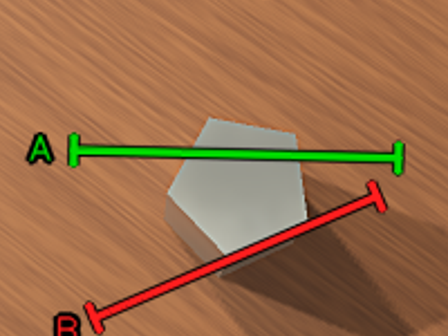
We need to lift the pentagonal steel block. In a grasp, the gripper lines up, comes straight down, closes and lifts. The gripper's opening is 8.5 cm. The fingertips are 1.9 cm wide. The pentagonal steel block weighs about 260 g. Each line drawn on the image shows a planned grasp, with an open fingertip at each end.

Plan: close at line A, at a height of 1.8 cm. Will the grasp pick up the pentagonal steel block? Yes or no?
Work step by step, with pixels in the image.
Open fingertips: (73, 150) and (398, 158)
Way in: clear.
The fingers overlap it by 2.3 cm from their tips.
Width at the pads: 2.9 cm
Once gripped, the pads press on it about 20° from head-on.
Weight: about 260 g
Center of mass: (236, 198), 1.1 cm horizontally from the middle of where it's gripped
The pads can hold that.
Answer: Yes
